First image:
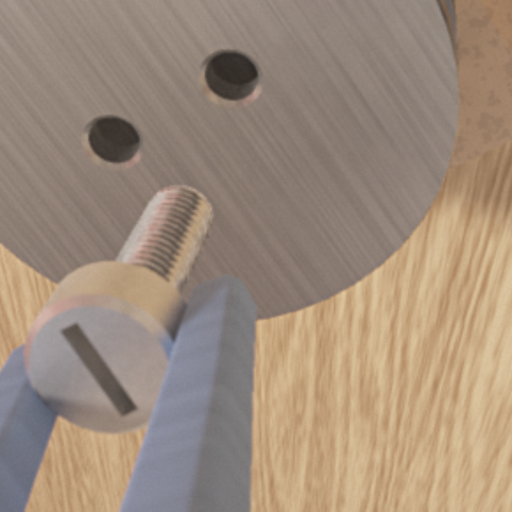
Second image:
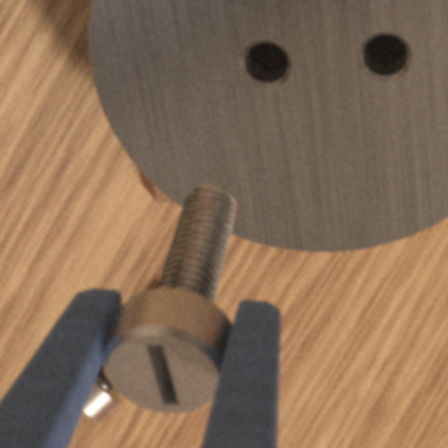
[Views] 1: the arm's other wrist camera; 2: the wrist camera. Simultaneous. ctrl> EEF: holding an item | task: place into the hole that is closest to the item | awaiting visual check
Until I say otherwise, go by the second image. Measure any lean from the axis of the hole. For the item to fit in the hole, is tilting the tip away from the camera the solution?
Yes
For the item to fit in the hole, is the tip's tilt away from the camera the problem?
No
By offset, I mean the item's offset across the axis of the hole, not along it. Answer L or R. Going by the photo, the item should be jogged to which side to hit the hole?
R
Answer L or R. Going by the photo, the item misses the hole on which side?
L
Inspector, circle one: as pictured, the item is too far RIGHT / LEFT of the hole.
Left
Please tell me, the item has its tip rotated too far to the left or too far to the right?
Too far to the left.
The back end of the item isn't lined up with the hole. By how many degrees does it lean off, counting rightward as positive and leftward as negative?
+2°
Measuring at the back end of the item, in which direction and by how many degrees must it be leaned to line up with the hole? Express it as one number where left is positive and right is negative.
+2°
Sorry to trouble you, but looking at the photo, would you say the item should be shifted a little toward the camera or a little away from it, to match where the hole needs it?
toward
